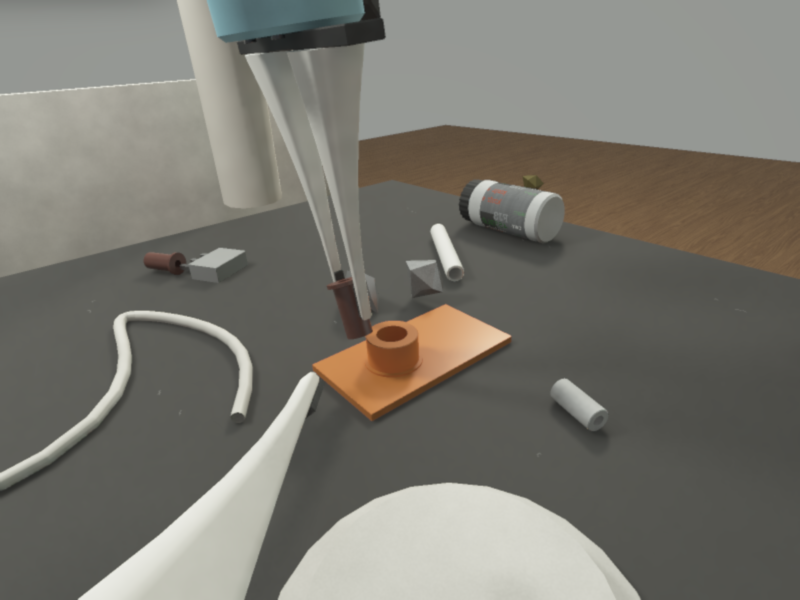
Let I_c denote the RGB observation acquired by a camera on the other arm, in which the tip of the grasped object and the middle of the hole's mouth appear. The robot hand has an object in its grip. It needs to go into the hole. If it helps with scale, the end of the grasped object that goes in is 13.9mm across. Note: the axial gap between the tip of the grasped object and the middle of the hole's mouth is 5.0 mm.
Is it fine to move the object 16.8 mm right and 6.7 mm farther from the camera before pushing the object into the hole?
Not yet. Swing the object's back end 11° right and 18° closer to the camera, pivoting on its tip. Then make that move, and slide it straight in.
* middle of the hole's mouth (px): [391, 333]
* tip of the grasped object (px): [360, 334]
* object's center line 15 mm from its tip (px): [352, 307]
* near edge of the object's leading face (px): [359, 338]
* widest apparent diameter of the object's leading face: 27 px
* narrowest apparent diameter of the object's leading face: 6 px
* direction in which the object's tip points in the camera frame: [0.27, 0.95, 0.16]
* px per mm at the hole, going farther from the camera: 1.0
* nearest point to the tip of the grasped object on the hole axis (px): [391, 325]
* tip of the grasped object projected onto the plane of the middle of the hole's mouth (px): [361, 342]
